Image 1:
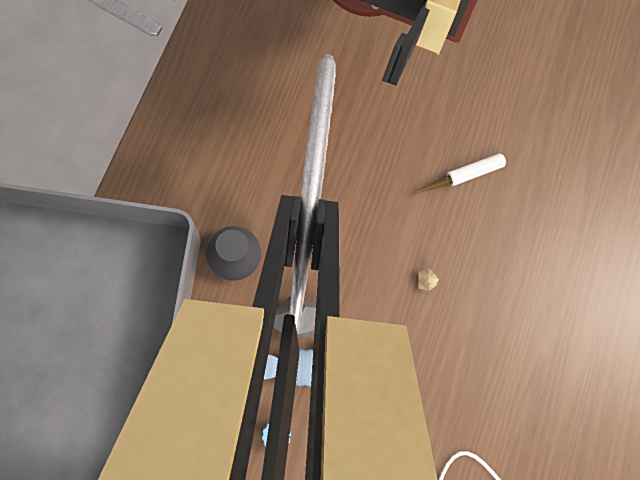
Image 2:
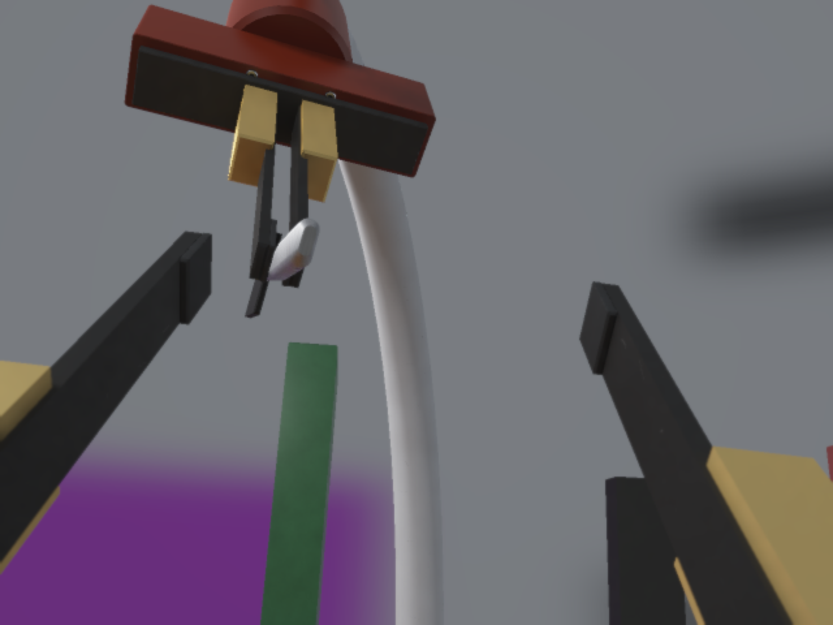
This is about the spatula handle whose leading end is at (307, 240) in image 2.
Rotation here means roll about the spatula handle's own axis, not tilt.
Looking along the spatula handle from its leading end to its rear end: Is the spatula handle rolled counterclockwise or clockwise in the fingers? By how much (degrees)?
Clockwise, 5°

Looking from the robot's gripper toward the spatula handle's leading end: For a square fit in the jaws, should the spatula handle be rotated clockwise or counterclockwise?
Clockwise

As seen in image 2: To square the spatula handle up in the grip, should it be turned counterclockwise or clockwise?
Counterclockwise
